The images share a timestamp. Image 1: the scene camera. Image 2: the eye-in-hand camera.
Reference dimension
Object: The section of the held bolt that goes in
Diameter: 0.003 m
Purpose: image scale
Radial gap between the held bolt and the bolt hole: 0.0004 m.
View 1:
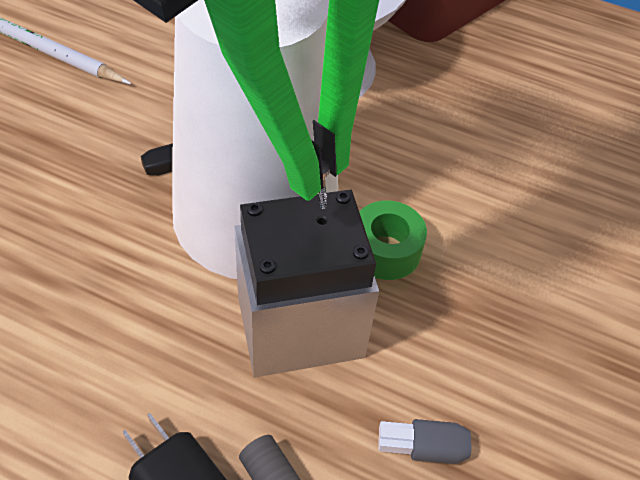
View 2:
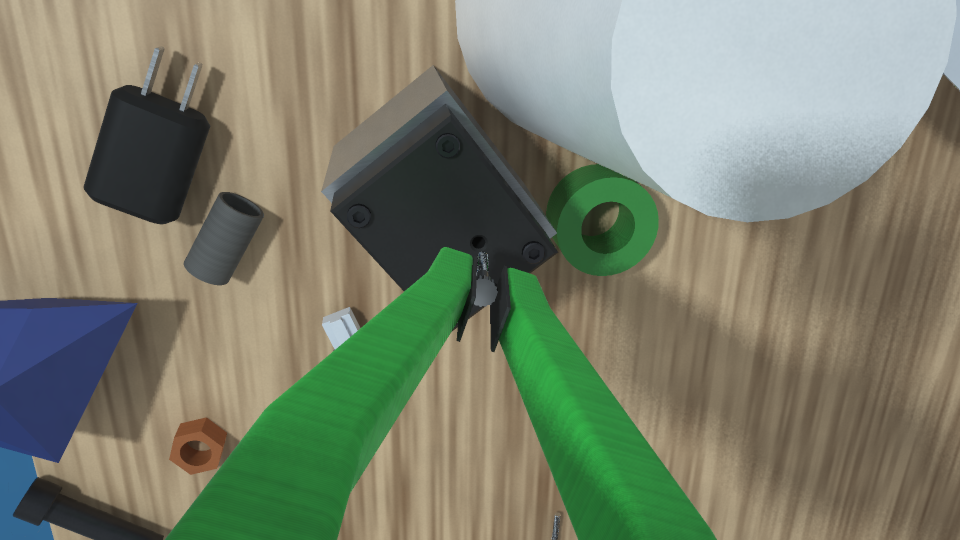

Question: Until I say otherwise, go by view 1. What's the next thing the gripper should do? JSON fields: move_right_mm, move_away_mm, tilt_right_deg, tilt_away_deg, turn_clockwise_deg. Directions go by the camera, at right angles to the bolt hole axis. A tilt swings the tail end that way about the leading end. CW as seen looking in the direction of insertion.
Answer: {"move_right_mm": -0.1, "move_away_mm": 0.2, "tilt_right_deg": 5, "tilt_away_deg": 6, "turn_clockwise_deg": 0}

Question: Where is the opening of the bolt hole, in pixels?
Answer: (322, 220)

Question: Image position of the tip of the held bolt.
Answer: (323, 206)

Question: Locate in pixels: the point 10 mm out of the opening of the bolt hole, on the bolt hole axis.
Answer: (323, 205)

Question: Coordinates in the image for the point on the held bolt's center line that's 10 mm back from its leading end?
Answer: (322, 192)

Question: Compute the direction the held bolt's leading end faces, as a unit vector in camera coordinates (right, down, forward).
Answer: [0.05, 0.53, 0.85]

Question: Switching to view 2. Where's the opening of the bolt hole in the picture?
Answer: (479, 243)

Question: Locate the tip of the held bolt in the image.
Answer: (482, 256)

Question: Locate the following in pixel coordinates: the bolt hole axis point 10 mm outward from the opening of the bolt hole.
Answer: (483, 256)

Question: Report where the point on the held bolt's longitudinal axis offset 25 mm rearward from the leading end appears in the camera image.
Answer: (482, 290)

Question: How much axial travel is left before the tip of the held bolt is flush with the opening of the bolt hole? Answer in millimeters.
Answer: 9.5 mm

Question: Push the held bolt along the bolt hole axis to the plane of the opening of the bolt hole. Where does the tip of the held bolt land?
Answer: (478, 244)

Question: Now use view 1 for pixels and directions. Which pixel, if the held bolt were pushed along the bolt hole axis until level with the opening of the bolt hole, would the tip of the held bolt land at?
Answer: (322, 220)
